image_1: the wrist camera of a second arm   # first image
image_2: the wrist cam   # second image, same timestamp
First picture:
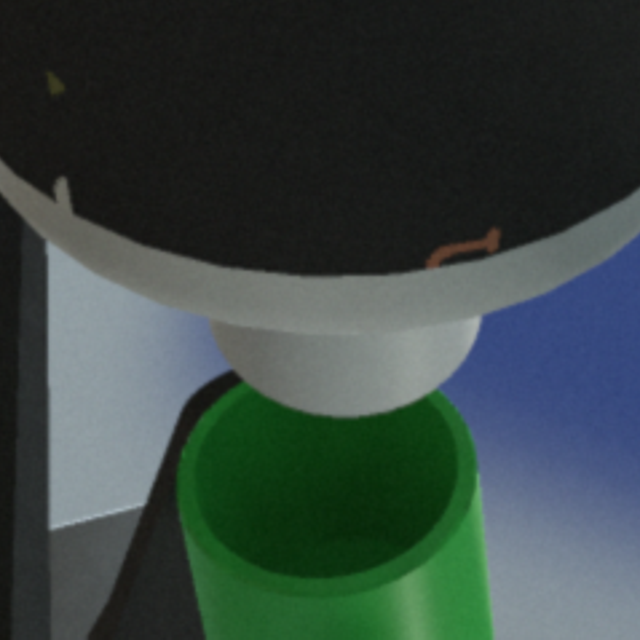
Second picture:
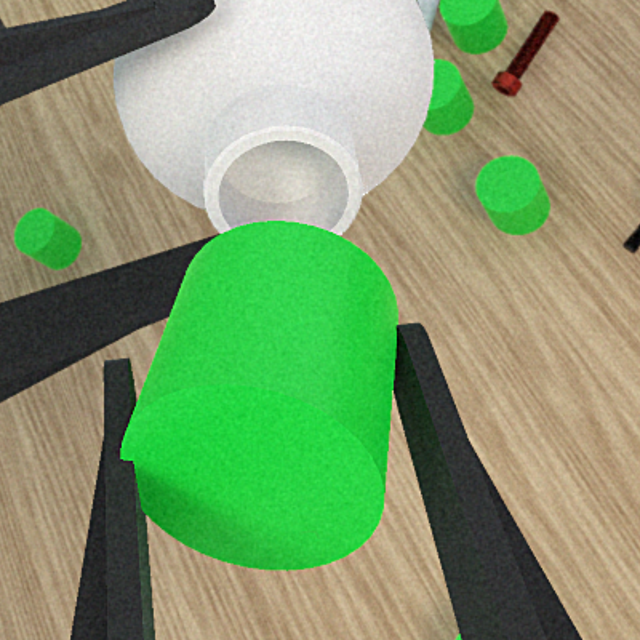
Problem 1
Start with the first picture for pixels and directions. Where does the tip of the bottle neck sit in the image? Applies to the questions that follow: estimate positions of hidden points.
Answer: (343, 298)

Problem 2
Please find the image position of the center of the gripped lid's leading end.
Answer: (325, 464)

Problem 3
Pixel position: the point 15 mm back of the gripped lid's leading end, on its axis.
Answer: (343, 586)

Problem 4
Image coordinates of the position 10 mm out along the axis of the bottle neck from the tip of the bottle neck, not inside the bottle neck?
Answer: (345, 375)

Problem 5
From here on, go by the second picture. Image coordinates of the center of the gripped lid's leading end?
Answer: (288, 309)

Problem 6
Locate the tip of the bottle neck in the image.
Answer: (283, 196)

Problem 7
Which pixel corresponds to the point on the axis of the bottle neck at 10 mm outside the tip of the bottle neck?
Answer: (287, 240)

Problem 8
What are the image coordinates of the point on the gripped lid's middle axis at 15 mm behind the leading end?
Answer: (267, 399)

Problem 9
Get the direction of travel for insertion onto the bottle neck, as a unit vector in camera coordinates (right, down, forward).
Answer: [0.03, -0.55, 0.84]

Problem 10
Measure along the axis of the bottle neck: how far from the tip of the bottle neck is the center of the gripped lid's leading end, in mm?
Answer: 20.6 mm

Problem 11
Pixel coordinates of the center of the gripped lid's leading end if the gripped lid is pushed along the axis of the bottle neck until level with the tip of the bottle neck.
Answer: (279, 211)

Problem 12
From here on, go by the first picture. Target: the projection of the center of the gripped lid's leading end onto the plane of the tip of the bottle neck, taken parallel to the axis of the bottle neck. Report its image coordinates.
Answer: (318, 313)

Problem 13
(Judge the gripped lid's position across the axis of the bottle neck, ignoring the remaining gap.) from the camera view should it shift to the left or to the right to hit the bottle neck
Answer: to the right

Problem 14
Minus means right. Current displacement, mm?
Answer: 1.9 mm

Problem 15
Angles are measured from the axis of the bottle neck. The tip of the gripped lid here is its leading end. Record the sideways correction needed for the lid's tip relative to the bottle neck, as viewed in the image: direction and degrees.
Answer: Right, 5°

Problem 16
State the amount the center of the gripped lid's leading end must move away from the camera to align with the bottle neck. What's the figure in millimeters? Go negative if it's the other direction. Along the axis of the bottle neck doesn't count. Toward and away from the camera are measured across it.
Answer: 1.4

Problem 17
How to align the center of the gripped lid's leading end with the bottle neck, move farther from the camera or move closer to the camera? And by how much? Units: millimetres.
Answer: 1.4 mm farther

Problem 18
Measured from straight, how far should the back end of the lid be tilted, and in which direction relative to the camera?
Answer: 10°, away from the camera

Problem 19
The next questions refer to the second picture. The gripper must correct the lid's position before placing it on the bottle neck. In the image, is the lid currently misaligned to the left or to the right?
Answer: To the left

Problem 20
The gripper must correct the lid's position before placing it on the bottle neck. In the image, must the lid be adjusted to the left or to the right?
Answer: To the right

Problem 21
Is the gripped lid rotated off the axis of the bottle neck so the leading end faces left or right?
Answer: Right
